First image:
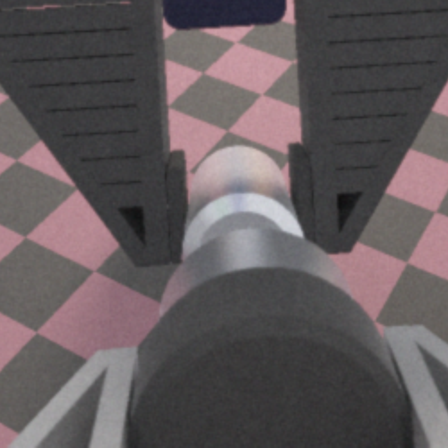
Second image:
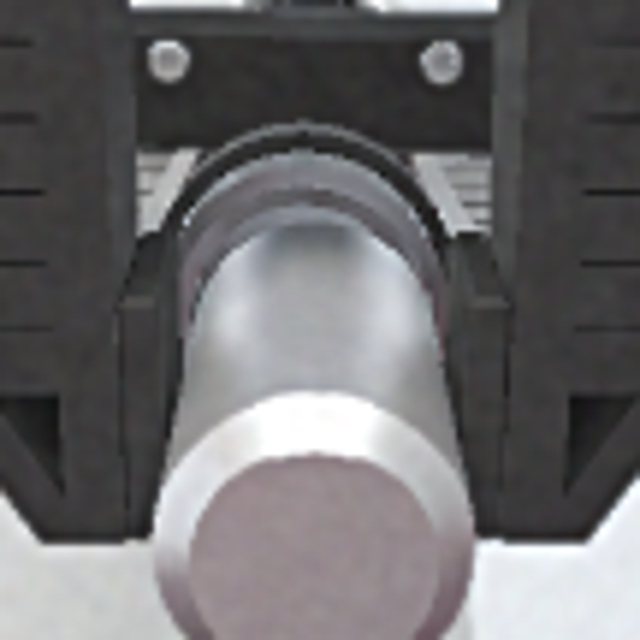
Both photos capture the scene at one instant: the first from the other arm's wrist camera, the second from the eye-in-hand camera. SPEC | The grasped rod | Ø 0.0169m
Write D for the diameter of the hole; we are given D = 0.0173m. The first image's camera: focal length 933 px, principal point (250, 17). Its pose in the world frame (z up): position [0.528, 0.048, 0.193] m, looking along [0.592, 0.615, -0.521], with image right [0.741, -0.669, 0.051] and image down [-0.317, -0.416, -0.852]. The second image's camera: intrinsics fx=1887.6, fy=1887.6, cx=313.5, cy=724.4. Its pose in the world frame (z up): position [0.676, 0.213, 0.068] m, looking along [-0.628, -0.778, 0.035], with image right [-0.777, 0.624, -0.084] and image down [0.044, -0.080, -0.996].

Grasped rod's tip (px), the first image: (244, 258)
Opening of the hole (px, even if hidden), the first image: (257, 322)
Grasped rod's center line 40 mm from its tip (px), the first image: (238, 193)
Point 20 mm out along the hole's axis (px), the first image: (250, 255)
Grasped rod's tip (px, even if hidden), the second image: (314, 335)
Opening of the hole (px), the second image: (302, 320)
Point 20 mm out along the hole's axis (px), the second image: (301, 369)
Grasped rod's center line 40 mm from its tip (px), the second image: (314, 555)
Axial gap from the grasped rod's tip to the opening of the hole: 15.5 mm
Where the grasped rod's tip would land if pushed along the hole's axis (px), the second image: (313, 301)
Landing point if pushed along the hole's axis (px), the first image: (249, 311)

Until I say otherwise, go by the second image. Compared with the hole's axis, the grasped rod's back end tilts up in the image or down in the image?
Down

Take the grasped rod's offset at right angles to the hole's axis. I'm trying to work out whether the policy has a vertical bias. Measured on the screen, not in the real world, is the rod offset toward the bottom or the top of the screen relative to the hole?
Top

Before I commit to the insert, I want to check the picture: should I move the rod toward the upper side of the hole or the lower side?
Move it toward the lower side in the picture.

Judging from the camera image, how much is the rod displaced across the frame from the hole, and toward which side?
0.9 mm toward the right

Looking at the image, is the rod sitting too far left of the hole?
No

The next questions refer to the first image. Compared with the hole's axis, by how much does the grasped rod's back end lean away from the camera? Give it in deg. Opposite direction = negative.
+6.3
